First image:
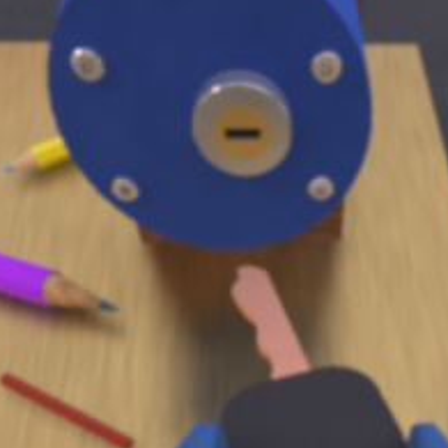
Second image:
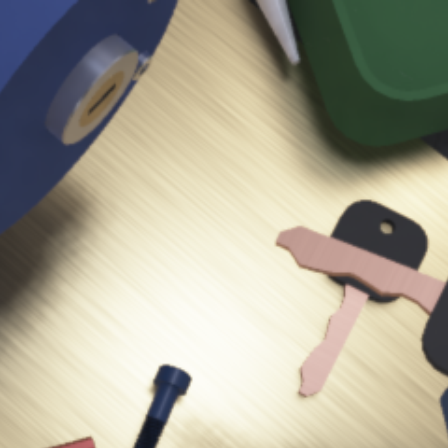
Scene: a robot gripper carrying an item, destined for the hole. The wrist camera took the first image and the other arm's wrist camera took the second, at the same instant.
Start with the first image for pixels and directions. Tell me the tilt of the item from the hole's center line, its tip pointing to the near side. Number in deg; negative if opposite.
-13.4

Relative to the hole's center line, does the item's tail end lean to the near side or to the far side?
Near side

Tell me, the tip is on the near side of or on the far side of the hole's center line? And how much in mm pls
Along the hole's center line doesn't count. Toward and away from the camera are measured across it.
2.3 mm to the near side

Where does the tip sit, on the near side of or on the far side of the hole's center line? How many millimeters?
2.3 mm to the near side

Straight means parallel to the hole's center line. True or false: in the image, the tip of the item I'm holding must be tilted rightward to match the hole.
True

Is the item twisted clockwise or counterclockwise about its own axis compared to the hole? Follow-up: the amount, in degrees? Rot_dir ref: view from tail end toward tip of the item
2.6 deg counterclockwise
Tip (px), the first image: x=243, y=270
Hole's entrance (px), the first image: x=242, y=133
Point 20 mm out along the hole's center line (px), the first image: x=242, y=192
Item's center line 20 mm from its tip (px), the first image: x=269, y=334
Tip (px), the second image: x=277, y=238
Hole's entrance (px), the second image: x=101, y=99
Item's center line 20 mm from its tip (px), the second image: x=375, y=277
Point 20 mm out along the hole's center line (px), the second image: x=176, y=162
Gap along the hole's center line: 45.2 mm
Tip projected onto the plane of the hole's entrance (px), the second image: x=103, y=92
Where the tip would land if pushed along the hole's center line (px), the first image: x=243, y=123
